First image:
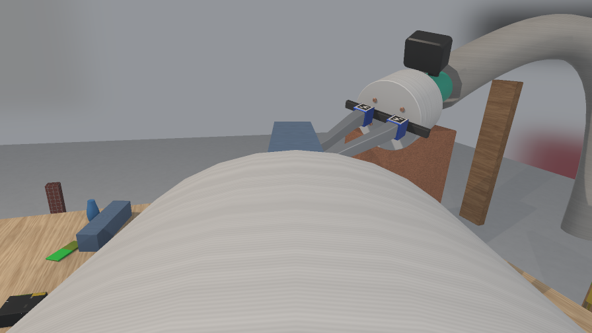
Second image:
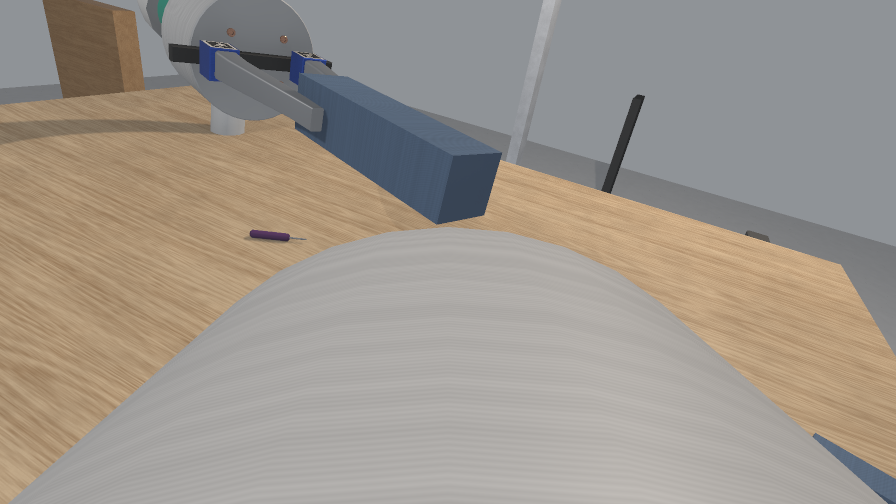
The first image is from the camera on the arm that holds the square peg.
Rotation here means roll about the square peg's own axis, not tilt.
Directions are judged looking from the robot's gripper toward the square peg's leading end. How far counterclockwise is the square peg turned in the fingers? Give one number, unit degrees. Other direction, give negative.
0

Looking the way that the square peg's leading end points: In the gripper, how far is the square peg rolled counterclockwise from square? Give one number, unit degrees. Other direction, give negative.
0
